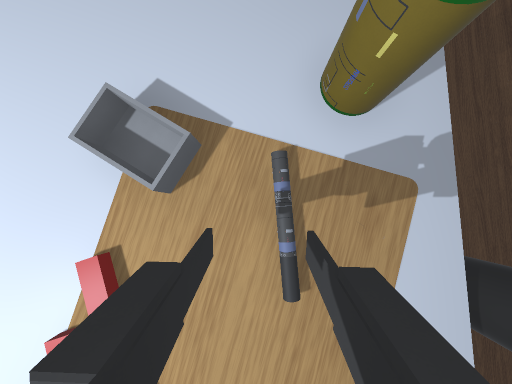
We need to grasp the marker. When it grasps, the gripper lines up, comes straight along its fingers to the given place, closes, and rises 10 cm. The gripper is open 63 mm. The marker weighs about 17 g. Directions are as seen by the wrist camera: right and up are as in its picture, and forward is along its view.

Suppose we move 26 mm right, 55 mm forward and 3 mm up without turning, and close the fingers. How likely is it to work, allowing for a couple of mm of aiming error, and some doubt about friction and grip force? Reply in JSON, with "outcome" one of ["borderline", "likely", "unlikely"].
{"outcome": "borderline"}

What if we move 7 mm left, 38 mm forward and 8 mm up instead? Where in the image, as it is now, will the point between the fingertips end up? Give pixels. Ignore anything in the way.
(250, 222)

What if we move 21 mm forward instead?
(259, 236)

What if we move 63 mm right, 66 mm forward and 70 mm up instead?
(321, 156)

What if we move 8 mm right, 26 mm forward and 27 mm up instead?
(269, 201)
